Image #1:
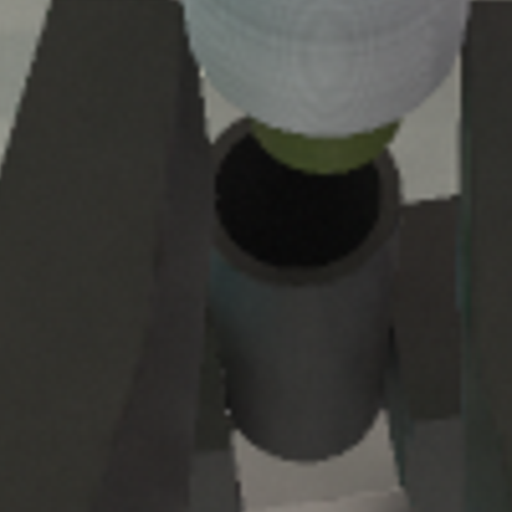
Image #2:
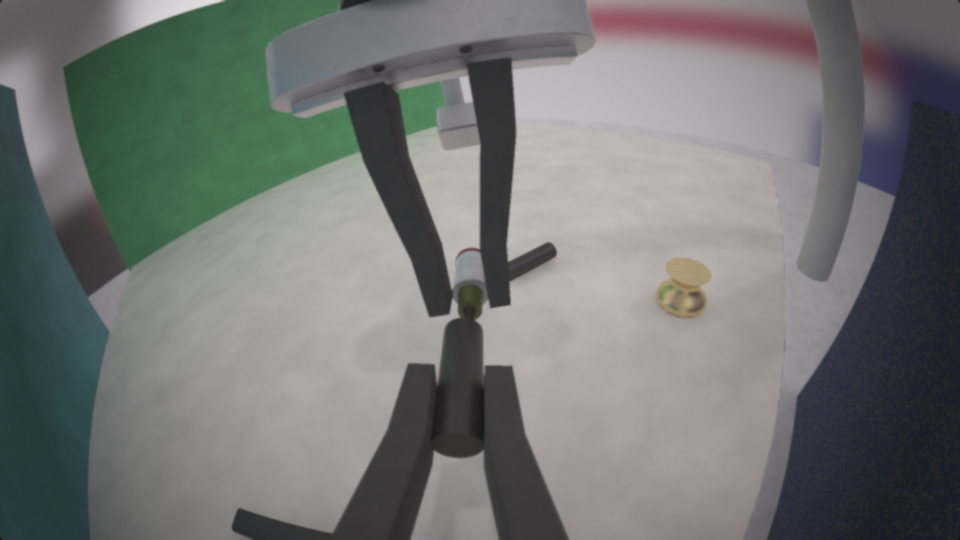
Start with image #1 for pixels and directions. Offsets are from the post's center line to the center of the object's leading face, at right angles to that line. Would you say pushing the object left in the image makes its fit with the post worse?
Yes
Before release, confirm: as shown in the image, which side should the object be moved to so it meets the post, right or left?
Right
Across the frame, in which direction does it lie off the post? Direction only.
left
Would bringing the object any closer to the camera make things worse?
Yes
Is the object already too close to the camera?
Yes
